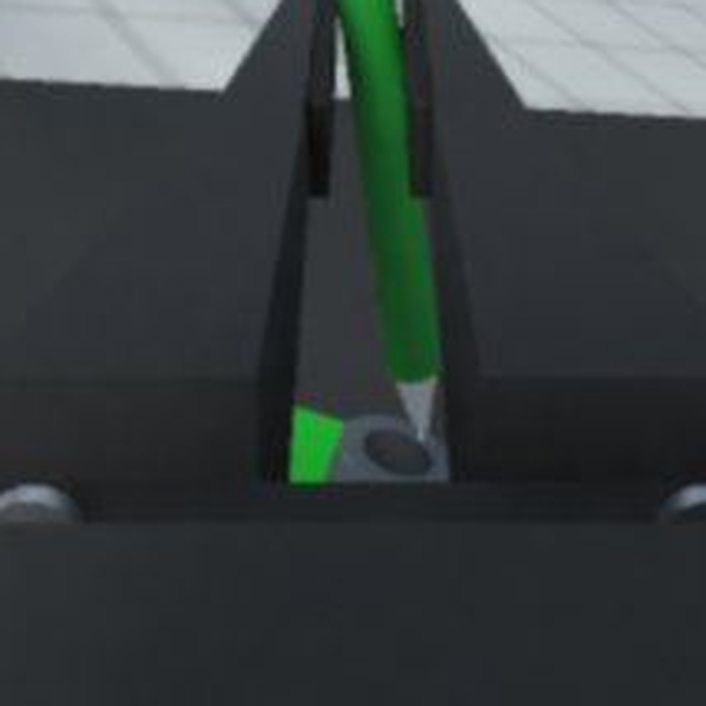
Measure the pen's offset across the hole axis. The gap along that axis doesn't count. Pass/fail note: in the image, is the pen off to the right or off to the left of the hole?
Off to the right

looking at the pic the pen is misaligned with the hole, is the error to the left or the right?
to the right

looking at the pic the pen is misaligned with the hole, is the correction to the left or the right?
to the left

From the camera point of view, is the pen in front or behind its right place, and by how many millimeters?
Behind, 3.2 mm

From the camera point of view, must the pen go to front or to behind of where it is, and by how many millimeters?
To front, 3.2 mm

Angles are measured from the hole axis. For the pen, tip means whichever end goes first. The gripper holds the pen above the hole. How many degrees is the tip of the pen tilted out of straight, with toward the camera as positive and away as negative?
-6°

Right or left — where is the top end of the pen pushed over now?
It is pushed over to the left.

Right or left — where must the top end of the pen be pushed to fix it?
It must be pushed to the right.

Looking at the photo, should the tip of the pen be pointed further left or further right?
It should be pointed further left.
